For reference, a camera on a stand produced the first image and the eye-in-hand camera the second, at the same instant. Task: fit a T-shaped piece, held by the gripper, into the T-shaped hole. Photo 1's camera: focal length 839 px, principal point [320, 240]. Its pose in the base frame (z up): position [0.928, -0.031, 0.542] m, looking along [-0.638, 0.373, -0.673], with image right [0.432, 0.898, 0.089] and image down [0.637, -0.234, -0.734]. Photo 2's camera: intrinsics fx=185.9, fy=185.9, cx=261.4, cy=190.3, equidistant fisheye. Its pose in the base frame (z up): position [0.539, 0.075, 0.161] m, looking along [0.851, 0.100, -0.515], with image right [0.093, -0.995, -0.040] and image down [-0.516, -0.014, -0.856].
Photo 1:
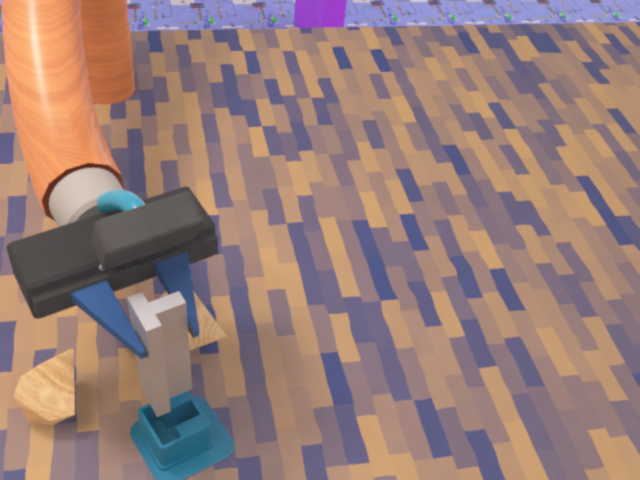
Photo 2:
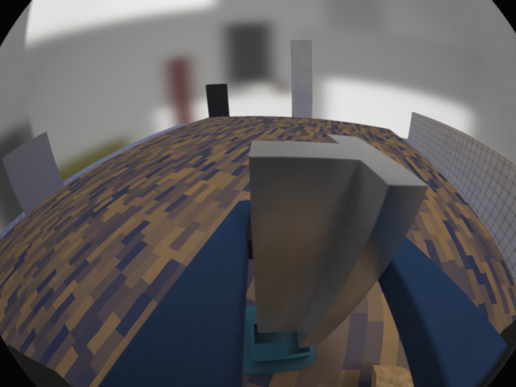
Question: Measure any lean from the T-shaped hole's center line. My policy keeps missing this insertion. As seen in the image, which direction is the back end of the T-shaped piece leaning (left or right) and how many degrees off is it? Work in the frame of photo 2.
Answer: Right, 2 degrees
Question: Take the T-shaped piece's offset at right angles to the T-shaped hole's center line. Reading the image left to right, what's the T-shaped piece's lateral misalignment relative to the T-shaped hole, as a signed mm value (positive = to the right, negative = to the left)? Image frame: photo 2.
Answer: +2.4 mm
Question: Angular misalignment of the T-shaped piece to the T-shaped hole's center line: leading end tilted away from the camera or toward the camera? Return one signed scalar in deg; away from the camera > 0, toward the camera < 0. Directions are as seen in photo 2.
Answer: -2
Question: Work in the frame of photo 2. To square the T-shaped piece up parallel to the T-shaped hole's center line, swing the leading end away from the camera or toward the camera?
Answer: away
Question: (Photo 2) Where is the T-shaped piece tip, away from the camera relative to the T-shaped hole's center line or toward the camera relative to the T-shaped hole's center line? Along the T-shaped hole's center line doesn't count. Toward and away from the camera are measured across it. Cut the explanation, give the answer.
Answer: toward
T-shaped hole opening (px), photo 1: [174, 417]
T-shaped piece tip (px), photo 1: [168, 391]
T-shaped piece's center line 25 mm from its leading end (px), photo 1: [166, 370]
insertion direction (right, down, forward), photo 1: [-0.09, 0.73, 0.67]
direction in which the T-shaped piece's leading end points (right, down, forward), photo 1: [-0.06, 0.71, 0.70]
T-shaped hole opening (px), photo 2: [280, 332]
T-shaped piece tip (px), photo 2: [286, 323]
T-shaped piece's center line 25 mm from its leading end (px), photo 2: [292, 305]
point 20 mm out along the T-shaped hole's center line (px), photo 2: [281, 323]
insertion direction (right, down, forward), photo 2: [0.04, 0.86, 0.51]
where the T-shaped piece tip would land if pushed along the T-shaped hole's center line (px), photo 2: [283, 335]
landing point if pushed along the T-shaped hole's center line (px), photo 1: [170, 415]
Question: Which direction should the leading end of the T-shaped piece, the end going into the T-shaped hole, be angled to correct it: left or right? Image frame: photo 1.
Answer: left
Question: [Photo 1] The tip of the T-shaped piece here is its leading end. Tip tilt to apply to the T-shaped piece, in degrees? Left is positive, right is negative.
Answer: +2°
